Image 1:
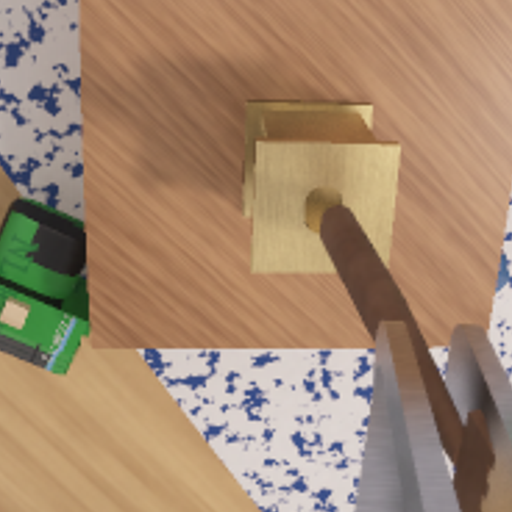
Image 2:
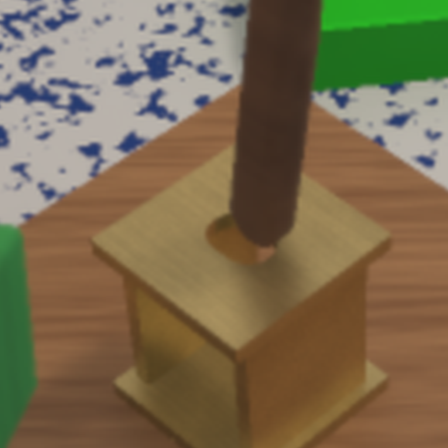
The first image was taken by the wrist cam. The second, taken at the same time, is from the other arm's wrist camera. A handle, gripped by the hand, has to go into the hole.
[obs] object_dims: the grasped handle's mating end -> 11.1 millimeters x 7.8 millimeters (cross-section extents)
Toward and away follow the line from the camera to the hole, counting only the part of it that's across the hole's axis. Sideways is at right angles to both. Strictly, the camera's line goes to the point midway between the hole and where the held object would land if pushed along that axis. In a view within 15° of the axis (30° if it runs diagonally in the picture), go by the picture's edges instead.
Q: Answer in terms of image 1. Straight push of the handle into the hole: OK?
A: Not yet. Swing the handle's rear end 4 degrees to the left and 6 degrees toward the viewer, pivoting on its leading end. Shift the handle 1.3 mm to the left and 2.6 mm toward the viewer. Then guide it straight in.
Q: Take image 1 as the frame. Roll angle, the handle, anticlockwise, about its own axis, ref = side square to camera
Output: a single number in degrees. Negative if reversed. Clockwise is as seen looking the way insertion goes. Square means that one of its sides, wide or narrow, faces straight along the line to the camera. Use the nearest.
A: -31
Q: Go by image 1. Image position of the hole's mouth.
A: (323, 210)
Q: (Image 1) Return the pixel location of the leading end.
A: (332, 219)
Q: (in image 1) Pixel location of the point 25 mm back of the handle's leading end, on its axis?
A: (361, 270)
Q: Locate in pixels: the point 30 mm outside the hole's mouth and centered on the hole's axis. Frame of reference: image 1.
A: (342, 264)
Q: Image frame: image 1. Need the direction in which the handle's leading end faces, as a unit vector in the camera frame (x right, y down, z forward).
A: [-0.17, -0.52, 0.84]
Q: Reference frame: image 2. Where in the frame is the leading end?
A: (259, 233)
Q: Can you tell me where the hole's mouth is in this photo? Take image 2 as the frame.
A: (241, 238)
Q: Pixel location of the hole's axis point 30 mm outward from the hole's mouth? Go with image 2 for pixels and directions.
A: (231, 93)
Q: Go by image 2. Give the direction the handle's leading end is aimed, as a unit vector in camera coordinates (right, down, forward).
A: [-0.14, 0.70, 0.70]
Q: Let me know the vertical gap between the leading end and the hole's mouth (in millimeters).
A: 0.8
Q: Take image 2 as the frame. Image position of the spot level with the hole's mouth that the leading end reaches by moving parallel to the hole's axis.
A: (259, 237)
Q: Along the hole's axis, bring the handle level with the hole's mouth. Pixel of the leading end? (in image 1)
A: (331, 217)
